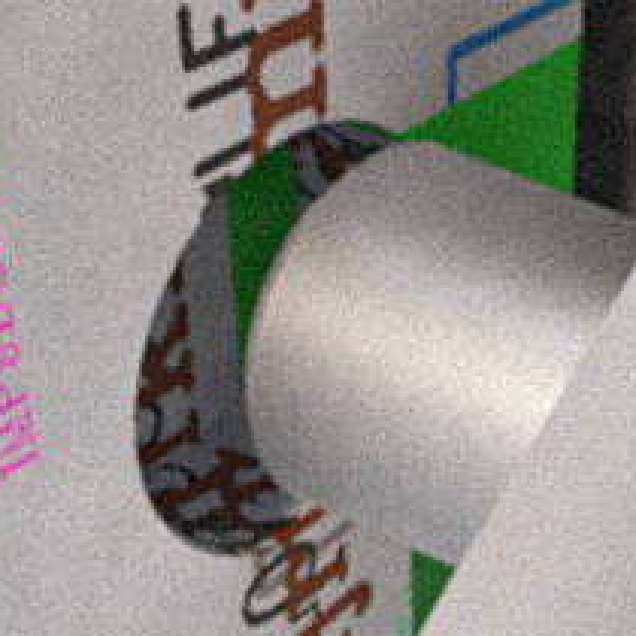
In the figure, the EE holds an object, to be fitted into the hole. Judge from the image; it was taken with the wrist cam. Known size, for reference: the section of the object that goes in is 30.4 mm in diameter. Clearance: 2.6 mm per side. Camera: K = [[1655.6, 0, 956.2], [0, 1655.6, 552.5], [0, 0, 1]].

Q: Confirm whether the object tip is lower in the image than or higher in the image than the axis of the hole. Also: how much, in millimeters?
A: Higher, 3.5 mm

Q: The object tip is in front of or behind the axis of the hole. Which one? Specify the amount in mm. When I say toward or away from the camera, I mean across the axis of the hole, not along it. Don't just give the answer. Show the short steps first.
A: Leading end at [359, 318], hole at [306, 344]
Gap along the axis ≈ 0.1 mm
Pushed straight in, it lands at [358, 317]
Its miss has a component of 37.2 px away from the viewer
Scale that way ≈ 7.19 px/mm
Offset = 37.2 / 7.19 = 5.2 mm
Final answer: Behind, 5.2 mm

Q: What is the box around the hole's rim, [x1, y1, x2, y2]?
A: [134, 119, 442, 556]

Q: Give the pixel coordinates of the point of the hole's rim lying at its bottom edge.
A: [217, 556]

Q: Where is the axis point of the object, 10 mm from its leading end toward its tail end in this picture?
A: [466, 361]

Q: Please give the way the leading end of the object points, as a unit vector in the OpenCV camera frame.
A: [-0.91, -0.37, 0.17]

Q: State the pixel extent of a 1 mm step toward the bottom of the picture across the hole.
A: 12.9

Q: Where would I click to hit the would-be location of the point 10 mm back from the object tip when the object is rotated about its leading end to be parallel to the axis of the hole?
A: [466, 361]

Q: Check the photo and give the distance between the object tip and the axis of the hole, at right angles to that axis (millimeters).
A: 6.3 mm
